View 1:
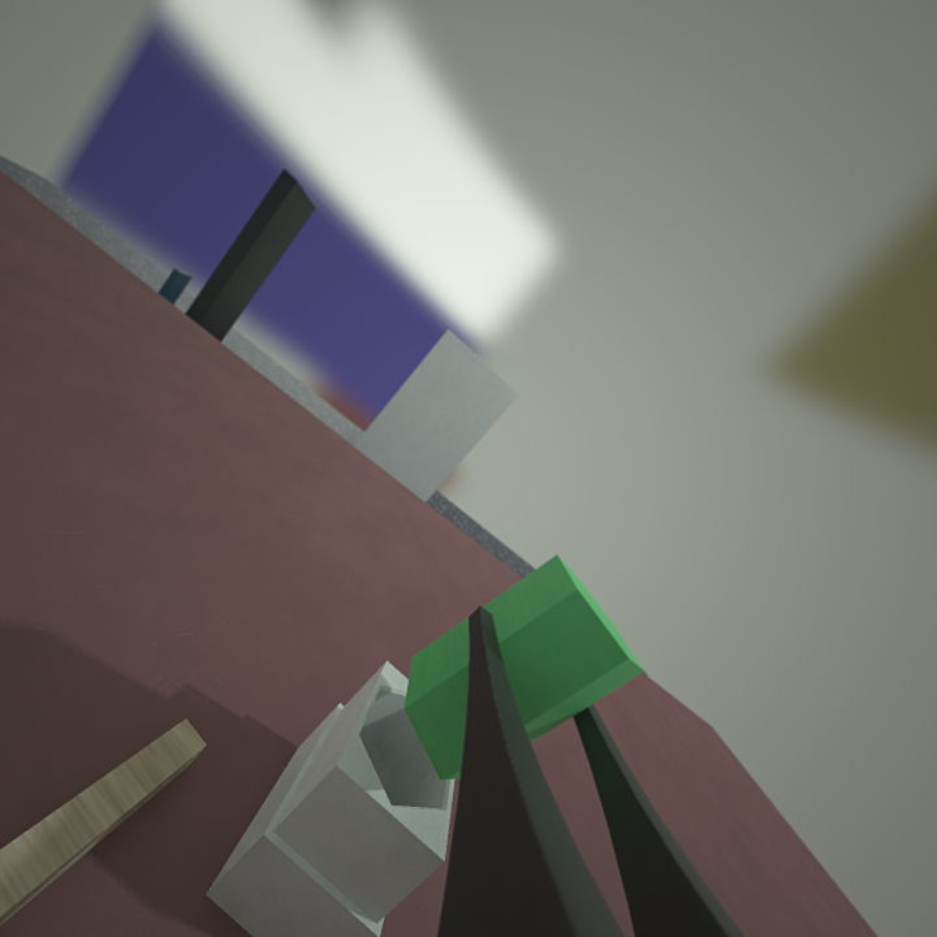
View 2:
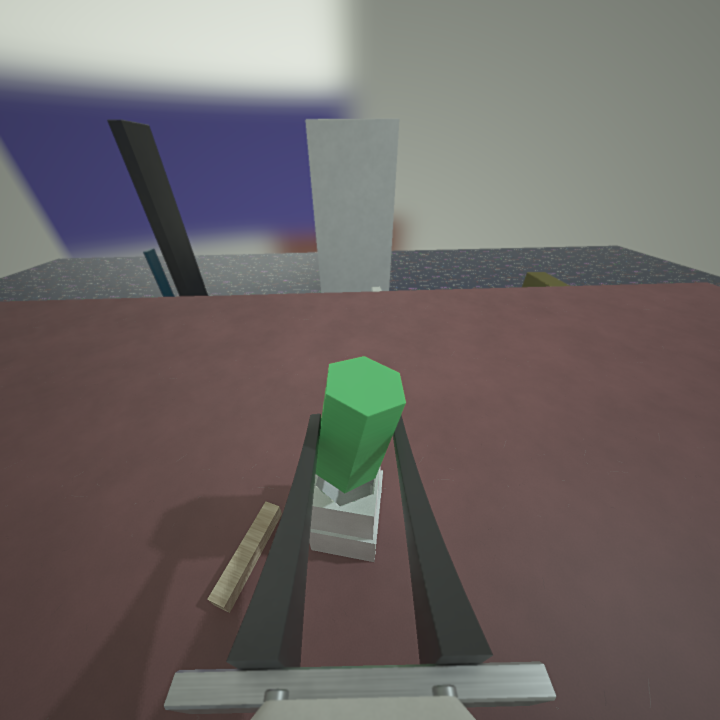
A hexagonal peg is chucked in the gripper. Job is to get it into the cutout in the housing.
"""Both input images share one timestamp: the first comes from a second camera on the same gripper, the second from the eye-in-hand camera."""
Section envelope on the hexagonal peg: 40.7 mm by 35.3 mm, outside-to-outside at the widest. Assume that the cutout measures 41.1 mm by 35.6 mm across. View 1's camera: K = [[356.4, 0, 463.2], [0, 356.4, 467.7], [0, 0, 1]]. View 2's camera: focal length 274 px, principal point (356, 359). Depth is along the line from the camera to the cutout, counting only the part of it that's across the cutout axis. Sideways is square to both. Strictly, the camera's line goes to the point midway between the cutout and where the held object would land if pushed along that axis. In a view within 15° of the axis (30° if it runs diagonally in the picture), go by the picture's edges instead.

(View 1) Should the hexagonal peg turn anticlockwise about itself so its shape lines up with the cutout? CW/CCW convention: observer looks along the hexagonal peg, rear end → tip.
no

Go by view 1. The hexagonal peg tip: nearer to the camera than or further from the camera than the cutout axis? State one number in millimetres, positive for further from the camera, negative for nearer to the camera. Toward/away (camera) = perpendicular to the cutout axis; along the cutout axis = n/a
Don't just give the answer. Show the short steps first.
View 1: tip at (442, 714), cutout at (410, 742)
View 2: tip at (345, 459), cutout at (346, 473)
Let g be the gap along the axis, d the offset away from view 1's camera, and s the offset to the right in view 1
s ≈ 1.0 mm
In view 1 it looks 12.5 mm out along the axis: 0.77 g + 0.63 d = 12.5
In view 2 it looks -0.2 mm across the axis (right is positive): 0.61 d + 0.79 s = -0.2
Solving: g = 17.6 mm, d = -1.6 mm
=> -1.6
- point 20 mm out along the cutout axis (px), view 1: (447, 704)
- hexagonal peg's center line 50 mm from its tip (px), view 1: (564, 632)
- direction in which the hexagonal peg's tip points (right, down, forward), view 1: [-0.78, 0.61, 0.13]
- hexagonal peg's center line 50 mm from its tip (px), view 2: (360, 402)
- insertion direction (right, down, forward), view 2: [0.01, 0.81, 0.58]
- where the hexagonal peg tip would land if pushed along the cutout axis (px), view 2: (346, 476)
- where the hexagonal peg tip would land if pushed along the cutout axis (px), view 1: (409, 747)

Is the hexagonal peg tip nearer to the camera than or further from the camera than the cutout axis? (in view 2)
nearer
